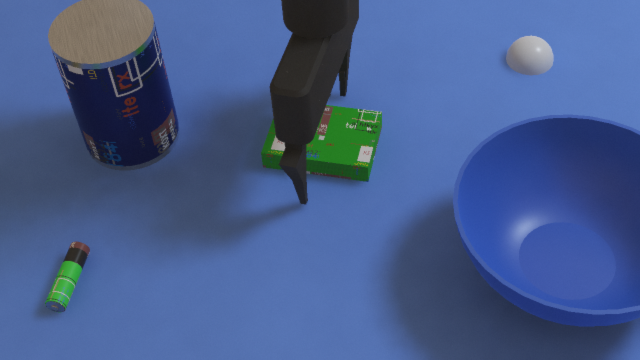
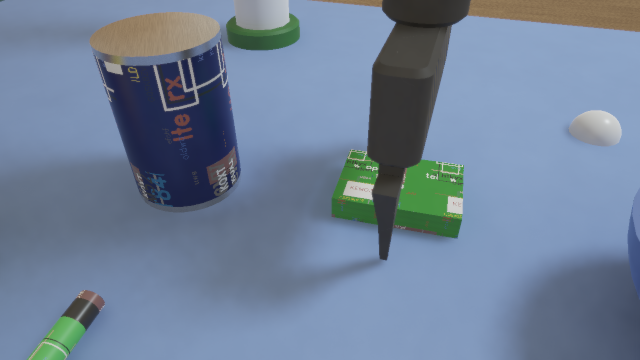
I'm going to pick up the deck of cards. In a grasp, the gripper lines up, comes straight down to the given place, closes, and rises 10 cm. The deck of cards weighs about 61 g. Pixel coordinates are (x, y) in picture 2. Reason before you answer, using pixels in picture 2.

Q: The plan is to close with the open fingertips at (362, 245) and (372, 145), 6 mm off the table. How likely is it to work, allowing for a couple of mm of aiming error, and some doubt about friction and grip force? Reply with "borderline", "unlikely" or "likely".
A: Way in: clear.
The fingers overlap it by 11 mm from their tips.
Width at the pads: 58 mm
Once gripped, the pads press on it about 5° from head-on.
Weight: about 61 g
Center of mass: (399, 190), 22 mm horizontally from the middle of where it's gripped
The pads can hold that.
Answer: likely
